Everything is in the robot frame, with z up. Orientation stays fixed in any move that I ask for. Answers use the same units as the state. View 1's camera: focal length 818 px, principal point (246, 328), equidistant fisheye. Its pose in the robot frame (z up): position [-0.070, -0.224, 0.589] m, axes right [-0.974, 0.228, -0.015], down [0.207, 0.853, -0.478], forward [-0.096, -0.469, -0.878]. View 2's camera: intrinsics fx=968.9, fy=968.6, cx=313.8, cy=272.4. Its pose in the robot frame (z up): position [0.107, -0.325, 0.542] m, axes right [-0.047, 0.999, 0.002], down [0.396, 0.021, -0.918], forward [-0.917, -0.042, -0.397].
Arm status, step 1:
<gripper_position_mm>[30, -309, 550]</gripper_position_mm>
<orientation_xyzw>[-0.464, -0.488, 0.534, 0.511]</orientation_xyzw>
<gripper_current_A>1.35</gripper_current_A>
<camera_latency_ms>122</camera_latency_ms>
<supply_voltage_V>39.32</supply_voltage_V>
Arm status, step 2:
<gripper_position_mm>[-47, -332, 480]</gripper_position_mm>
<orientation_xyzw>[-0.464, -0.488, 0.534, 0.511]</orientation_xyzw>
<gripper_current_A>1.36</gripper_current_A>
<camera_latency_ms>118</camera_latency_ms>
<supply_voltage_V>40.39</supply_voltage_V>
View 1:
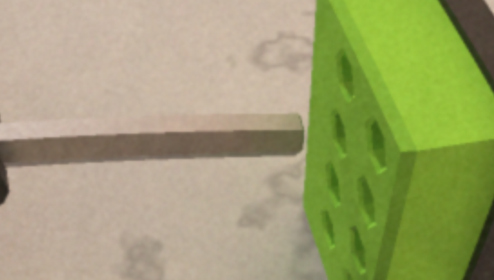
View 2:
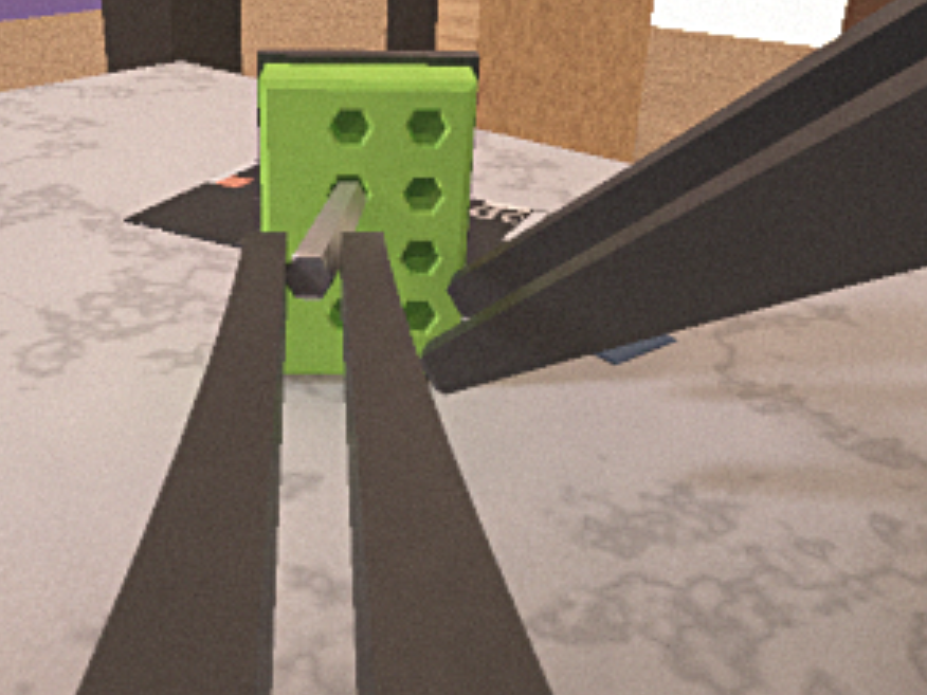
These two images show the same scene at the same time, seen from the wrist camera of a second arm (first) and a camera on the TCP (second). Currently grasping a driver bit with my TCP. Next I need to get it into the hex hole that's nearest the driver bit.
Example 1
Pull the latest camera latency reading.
118 ms

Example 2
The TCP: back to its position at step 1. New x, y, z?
[30, -309, 550]

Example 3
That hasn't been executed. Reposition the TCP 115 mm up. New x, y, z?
[-47, -332, 595]
